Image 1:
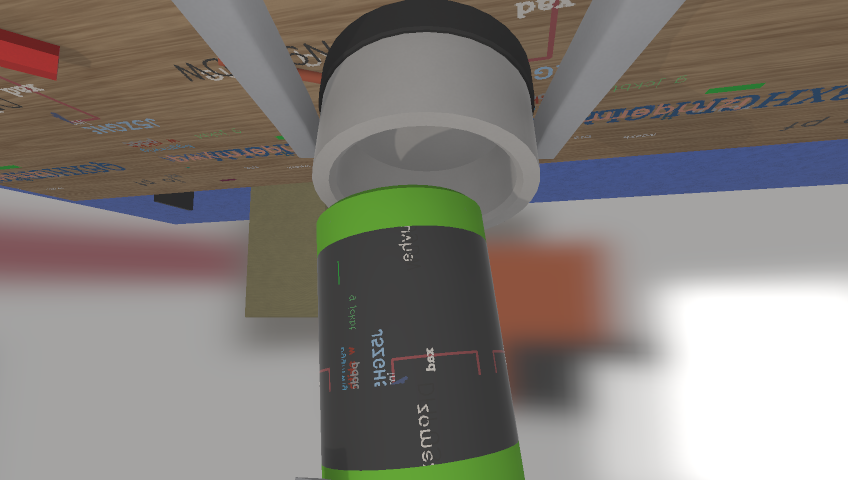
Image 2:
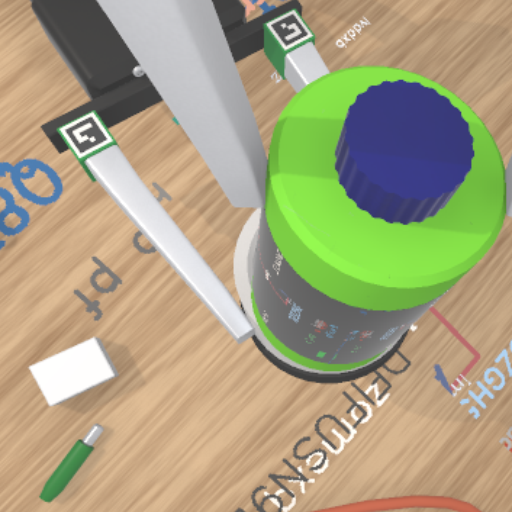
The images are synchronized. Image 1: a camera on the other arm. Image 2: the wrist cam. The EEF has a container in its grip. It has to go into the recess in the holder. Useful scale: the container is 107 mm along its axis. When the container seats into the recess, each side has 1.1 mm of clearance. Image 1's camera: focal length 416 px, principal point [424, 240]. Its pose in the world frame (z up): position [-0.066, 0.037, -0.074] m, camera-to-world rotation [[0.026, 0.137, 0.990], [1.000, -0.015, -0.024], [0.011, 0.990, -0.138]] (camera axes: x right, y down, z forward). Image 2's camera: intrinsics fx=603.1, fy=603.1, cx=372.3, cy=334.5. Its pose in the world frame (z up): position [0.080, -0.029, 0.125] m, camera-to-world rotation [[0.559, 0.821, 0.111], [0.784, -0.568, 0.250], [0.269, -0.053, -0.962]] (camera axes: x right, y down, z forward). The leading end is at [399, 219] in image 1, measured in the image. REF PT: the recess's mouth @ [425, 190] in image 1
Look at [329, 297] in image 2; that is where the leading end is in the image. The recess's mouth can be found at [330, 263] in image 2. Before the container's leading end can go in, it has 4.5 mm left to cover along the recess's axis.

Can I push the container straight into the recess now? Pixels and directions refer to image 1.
Not yet. Tilt the container's tail end 7° left and 6° towards the camera, pivoting on its leading end. Shift the container 9.1 mm right and 13.3 mm towards the camera. Then guide it straight in.
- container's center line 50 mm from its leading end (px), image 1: [412, 360]
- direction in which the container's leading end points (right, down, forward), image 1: [-0.10, -0.94, 0.33]
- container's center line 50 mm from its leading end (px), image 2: [356, 244]
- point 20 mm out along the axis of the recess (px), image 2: [330, 241]
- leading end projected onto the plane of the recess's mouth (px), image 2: [329, 301]
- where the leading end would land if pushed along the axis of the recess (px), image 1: [400, 208]
